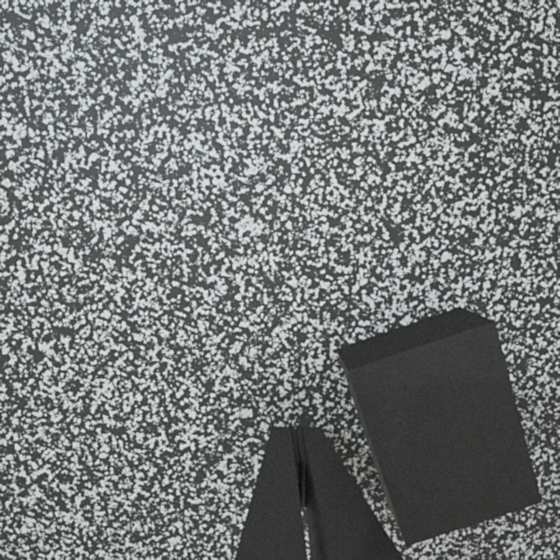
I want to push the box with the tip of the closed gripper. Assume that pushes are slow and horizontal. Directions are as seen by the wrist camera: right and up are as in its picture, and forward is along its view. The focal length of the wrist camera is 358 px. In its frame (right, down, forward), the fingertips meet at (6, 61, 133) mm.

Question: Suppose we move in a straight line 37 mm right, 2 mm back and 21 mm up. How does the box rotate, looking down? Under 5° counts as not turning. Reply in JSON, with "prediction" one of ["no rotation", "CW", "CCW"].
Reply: {"prediction": "CW"}
